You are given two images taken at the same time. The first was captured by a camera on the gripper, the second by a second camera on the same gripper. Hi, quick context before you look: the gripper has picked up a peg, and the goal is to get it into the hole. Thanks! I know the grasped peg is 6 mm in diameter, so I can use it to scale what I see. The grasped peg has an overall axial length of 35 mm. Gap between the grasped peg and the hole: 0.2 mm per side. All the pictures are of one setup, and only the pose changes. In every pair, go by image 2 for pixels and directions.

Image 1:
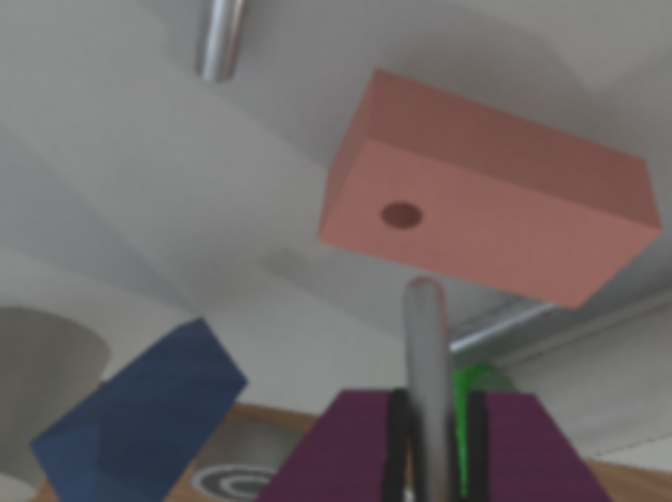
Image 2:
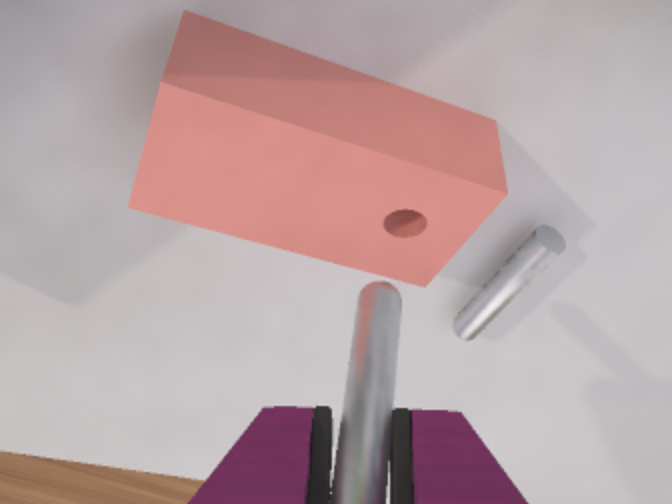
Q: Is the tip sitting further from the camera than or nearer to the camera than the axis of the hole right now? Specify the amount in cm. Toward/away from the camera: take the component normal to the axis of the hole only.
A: nearer, 0.1 cm
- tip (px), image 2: x=381, y=285
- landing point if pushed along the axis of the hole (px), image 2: x=381, y=221

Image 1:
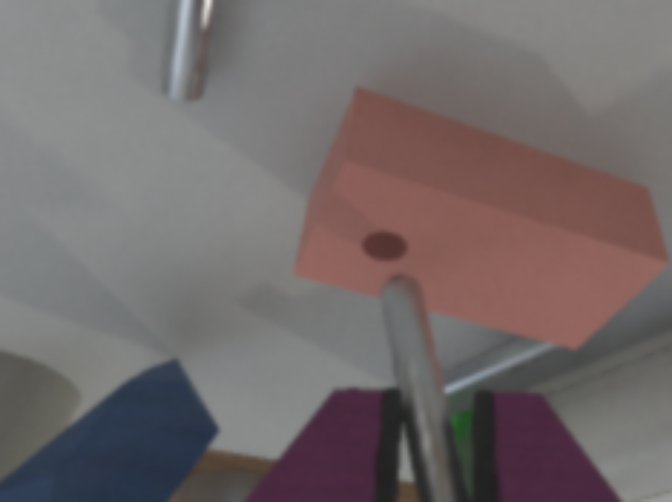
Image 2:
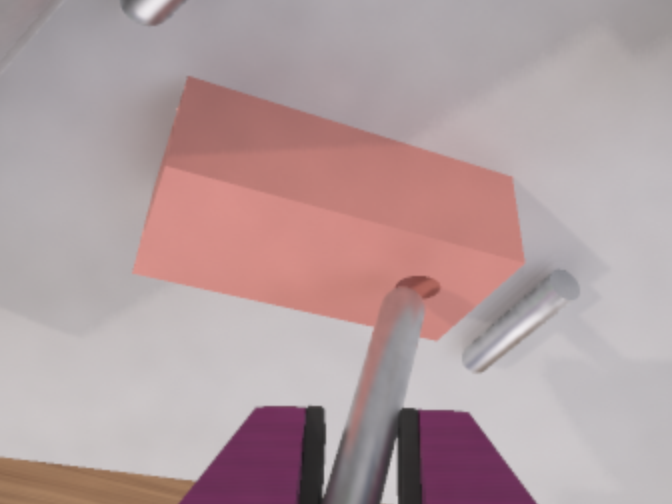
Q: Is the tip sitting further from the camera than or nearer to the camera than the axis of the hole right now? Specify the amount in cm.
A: nearer, 0.3 cm
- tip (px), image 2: x=407, y=293
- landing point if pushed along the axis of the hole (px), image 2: x=406, y=275

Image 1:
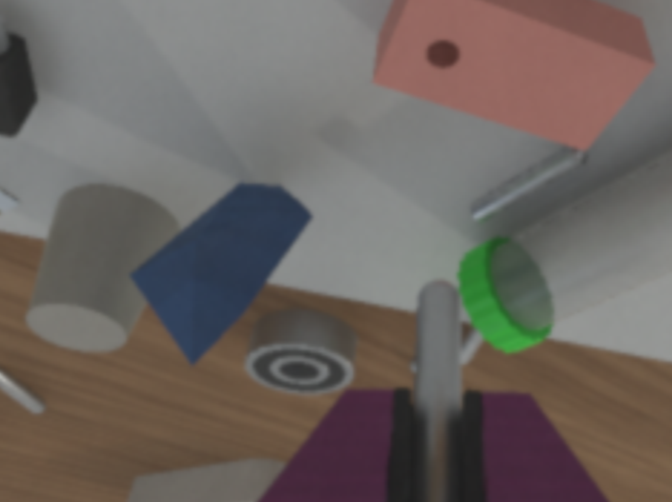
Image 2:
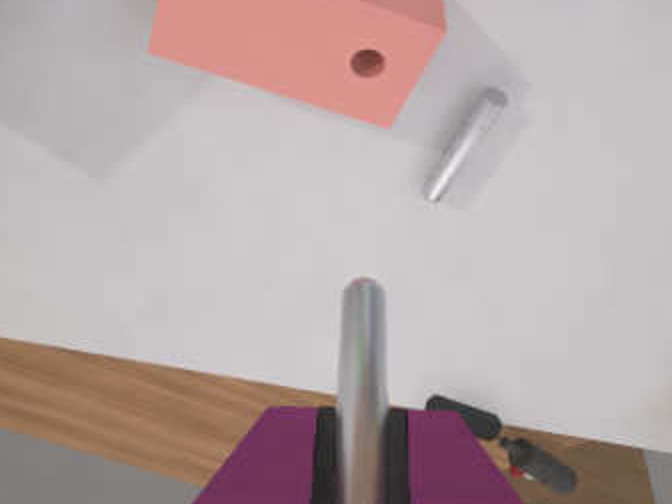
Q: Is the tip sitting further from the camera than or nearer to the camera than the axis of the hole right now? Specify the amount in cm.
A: nearer, 0.2 cm
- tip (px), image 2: x=364, y=281
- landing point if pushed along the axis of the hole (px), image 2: x=367, y=54
